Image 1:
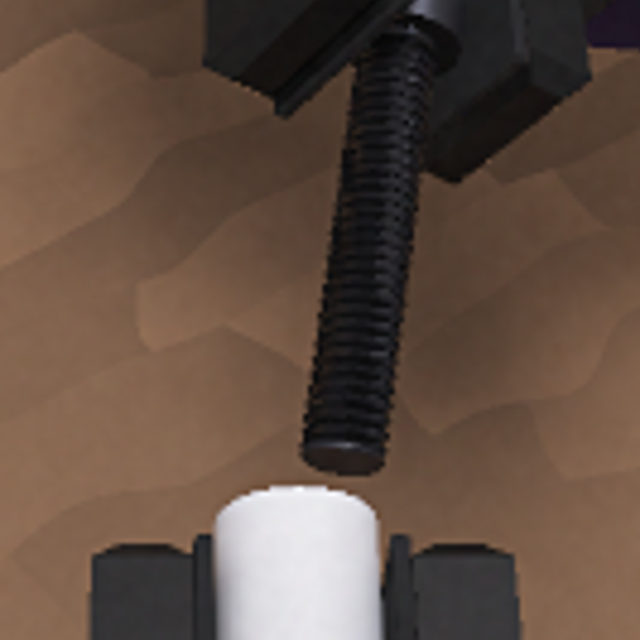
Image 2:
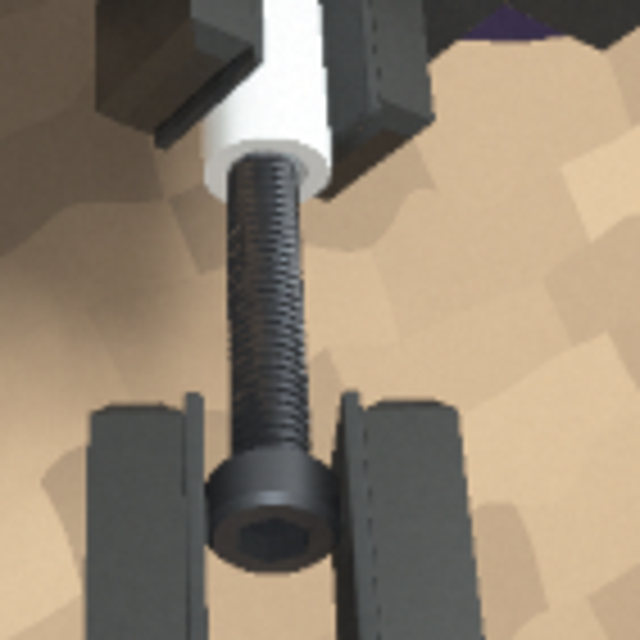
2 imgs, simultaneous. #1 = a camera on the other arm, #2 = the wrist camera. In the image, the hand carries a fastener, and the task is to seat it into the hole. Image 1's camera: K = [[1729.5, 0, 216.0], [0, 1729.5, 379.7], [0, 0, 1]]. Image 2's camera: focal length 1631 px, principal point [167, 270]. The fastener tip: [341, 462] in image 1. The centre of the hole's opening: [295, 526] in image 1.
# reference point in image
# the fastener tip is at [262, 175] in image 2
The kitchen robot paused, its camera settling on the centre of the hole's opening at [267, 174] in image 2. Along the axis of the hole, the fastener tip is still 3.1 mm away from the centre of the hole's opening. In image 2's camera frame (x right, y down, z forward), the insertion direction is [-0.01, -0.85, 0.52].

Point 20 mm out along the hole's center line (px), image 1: [289, 284]
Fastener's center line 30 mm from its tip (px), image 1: [393, 79]
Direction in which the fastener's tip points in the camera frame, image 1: [-0.15, 0.92, -0.37]
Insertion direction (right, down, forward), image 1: [0.00, 0.85, -0.53]
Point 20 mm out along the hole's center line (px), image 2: [276, 379]
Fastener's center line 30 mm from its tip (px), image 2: [270, 458]
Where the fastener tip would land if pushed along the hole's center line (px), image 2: [260, 144]
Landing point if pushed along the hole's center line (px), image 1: [343, 503]

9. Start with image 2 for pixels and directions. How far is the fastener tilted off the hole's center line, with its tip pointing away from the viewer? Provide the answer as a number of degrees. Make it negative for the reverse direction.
+14

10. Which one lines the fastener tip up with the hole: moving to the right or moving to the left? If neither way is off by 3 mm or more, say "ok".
ok

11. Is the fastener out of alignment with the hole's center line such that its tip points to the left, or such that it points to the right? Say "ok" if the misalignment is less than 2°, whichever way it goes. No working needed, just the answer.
ok

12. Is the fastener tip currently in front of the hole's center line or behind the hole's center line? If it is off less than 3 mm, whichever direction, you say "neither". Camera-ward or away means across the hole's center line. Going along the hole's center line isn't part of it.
In front
